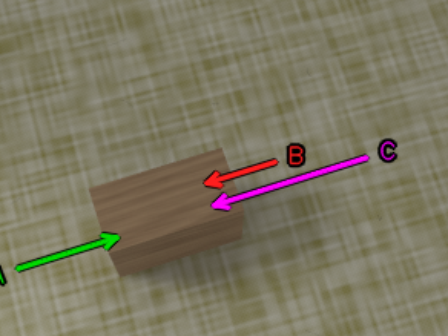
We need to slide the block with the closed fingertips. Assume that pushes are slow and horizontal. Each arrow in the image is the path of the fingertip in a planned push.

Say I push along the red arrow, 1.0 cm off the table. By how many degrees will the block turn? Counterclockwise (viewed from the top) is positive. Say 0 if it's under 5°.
14

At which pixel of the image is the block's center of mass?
(169, 215)
